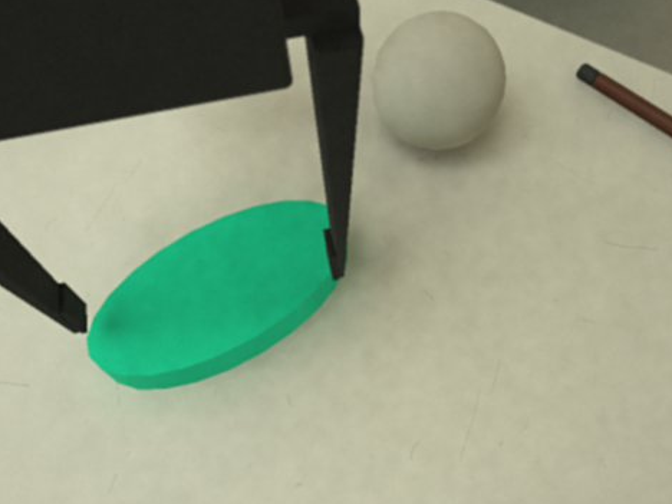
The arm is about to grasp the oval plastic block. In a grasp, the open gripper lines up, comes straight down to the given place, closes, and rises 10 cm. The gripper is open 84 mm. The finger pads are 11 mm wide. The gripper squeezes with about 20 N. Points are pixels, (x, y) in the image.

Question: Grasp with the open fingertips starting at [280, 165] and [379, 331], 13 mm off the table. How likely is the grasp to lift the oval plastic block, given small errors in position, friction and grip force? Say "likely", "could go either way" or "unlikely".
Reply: could go either way
